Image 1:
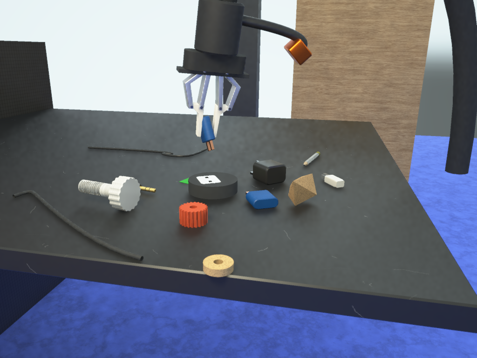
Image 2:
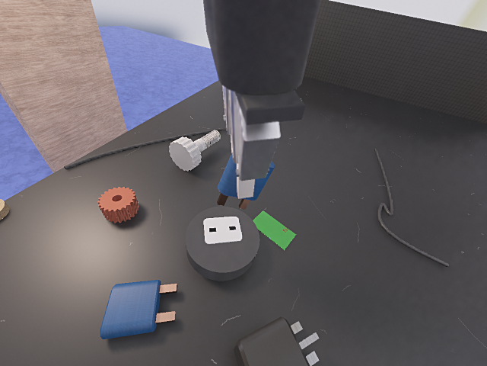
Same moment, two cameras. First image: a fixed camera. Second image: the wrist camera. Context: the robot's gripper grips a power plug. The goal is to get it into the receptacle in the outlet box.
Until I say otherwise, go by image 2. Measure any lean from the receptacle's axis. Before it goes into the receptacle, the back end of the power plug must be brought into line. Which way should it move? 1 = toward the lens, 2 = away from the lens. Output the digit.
1
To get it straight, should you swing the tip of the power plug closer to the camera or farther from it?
farther
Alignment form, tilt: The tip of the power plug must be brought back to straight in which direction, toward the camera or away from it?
The tip must be brought back 14° away from the camera.
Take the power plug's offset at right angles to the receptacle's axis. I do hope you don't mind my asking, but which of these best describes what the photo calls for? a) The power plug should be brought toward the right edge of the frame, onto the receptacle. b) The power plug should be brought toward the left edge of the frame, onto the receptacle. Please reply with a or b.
b
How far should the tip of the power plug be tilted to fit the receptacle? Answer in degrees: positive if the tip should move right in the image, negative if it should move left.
+14°
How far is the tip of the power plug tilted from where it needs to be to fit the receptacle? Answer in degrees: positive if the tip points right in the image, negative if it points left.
-14°
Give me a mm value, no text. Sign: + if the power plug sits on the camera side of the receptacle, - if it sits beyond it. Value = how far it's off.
4.9
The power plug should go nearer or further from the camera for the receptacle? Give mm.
Further, 4.9 mm.
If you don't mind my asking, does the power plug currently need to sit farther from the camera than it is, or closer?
farther
